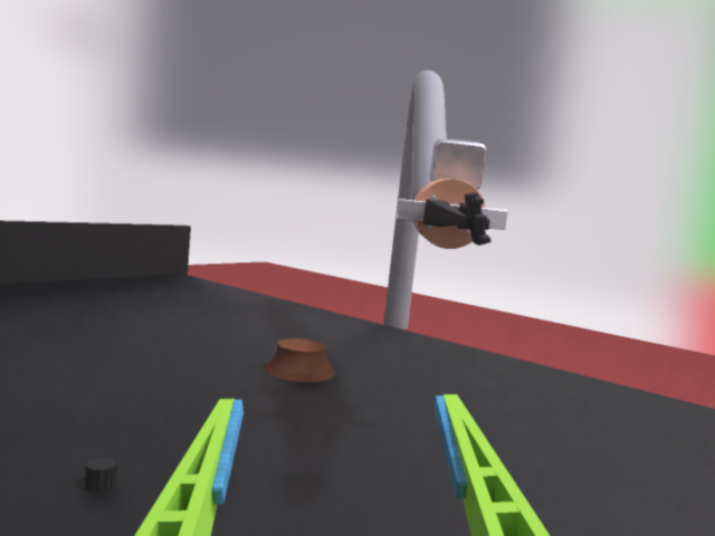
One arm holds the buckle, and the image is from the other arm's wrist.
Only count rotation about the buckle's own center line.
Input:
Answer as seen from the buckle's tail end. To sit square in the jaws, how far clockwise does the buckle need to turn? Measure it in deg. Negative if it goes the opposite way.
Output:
-18
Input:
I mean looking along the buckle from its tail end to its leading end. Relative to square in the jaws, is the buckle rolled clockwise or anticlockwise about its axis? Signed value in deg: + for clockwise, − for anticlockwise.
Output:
18
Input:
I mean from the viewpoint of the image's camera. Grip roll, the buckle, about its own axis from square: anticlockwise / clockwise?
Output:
anticlockwise
